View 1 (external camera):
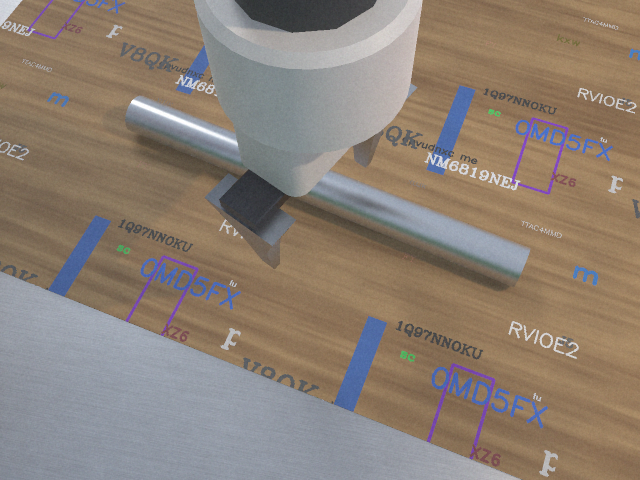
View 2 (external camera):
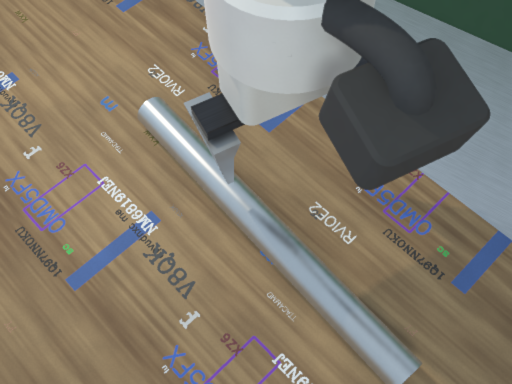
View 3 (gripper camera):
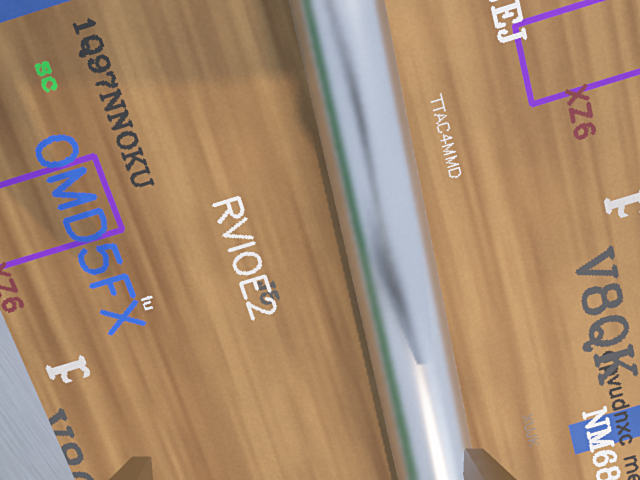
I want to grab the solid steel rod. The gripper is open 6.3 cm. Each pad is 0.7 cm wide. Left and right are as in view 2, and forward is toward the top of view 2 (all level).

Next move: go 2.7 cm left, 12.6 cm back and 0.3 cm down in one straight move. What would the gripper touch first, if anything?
Nothing
